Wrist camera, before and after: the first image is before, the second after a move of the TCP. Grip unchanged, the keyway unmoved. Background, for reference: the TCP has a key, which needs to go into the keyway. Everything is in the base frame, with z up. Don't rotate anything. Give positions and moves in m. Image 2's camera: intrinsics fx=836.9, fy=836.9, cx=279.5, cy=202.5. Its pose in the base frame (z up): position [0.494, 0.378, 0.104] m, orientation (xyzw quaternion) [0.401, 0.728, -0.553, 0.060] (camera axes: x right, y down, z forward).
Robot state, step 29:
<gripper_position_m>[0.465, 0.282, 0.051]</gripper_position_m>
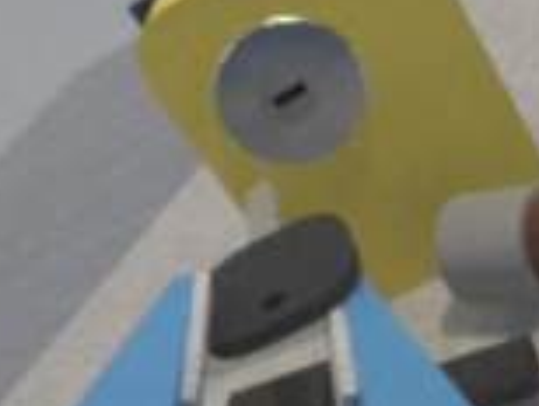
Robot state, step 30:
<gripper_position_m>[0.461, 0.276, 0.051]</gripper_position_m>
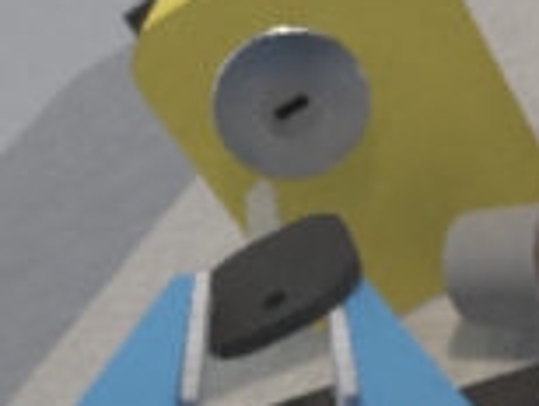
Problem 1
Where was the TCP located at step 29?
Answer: [0.465, 0.282, 0.051]
